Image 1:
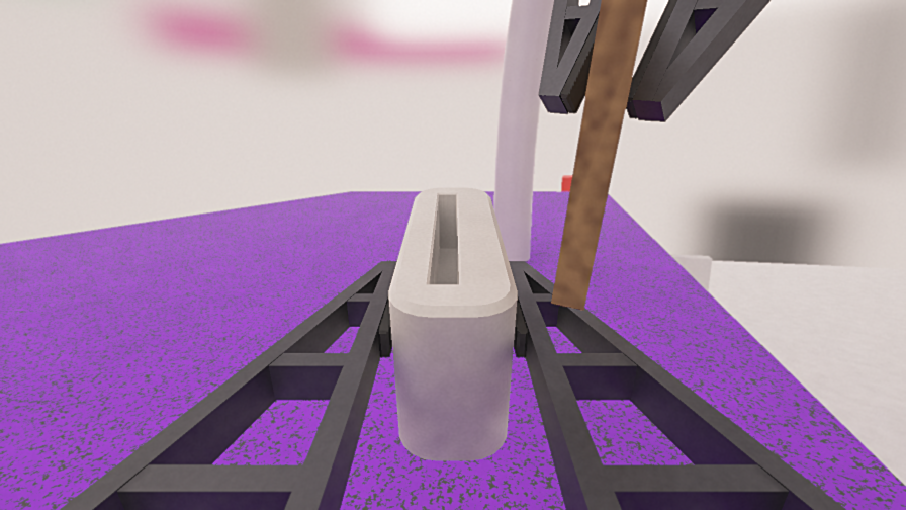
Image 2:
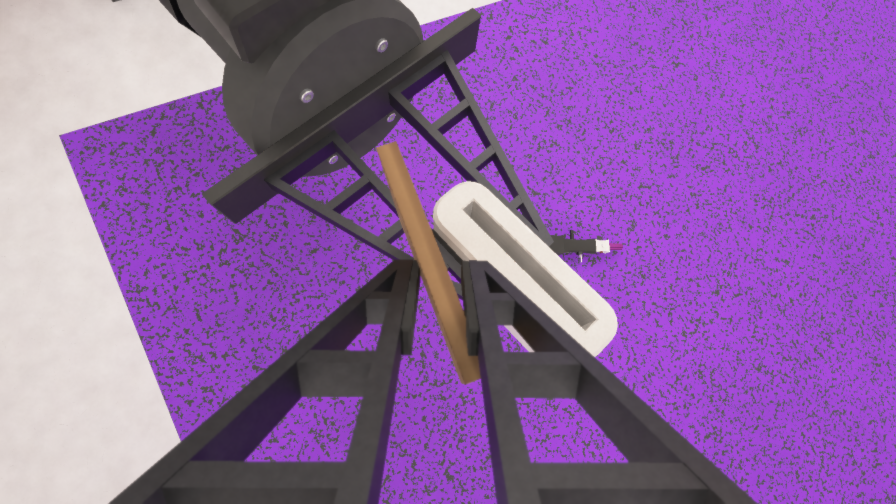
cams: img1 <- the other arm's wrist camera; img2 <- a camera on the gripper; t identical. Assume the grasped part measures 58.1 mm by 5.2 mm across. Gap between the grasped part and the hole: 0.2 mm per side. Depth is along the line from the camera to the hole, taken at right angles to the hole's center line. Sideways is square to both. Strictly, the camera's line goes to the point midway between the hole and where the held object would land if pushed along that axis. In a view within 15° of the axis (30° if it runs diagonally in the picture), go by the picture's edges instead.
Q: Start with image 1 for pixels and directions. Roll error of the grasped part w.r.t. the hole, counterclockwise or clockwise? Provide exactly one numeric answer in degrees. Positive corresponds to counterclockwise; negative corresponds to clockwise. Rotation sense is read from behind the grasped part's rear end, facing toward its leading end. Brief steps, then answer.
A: Across its leading end, its midline runs from (572, 241) to (597, 246)
Matched to the hole, that would run from (573, 243) to (596, 244)
So it's rolled about 22° clockwise
Answer: -22
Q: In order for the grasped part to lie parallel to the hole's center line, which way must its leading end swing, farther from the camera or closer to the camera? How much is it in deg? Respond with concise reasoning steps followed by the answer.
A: If it were straight, the grasped part would be seen about 68° from end-on
It's seen about 69° from end-on
Its rear end leans 69 - 68 = 1° farther from the camera, so its leading end points closer to the camera
Answer: Farther, 1 degree
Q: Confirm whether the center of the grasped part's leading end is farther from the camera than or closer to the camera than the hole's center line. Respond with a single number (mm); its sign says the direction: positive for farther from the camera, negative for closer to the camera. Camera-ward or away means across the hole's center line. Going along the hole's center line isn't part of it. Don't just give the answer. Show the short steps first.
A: Image 1: leading end at (584, 243), hole at (446, 226)
Image 2: leading end at (435, 293), hole at (526, 261)
Let g be the gap along the axis, d the offset away from image 1's camera, and s the offset to the right in image 1
s ≈ 32.2 mm
In image 1 it looks -3.9 mm out along the axis: 0.93 g + 0.35 d - 0.06 s = -3.9
In image 2 it looks -18.8 mm across the axis (right is positive): 0.93 d - 0.36 s = -18.8
Solving: g = 0.8 mm, d = -7.8 mm
Answer: -7.8
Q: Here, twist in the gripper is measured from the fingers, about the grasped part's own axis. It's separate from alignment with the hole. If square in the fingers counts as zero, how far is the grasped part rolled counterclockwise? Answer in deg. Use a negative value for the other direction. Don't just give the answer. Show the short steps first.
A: Across its leading end, its midline runs from (572, 241) to (597, 246)
Square in the fingers, that would run from (574, 240) to (596, 247)
So it's rolled about 21° counterclockwise
Answer: 21
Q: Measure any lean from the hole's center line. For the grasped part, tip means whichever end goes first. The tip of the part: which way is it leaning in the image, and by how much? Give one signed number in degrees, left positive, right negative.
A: 2°
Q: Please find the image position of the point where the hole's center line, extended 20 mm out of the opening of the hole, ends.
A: (445, 144)
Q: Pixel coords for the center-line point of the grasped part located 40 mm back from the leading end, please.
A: (624, 38)
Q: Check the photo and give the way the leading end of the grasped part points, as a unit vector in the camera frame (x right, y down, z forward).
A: [-0.04, 0.91, 0.42]
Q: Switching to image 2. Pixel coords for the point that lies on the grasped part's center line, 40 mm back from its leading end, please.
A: (429, 260)
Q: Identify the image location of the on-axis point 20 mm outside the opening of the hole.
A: (540, 241)
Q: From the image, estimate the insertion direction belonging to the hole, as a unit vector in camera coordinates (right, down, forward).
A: [-0.02, 0.33, 0.94]
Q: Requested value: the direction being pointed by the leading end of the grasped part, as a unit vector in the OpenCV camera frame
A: [0.01, 0.30, 0.95]
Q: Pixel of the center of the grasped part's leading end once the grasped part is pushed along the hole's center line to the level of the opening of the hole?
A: (435, 294)
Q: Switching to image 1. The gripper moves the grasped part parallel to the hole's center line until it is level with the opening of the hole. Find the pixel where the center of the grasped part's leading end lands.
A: (584, 247)
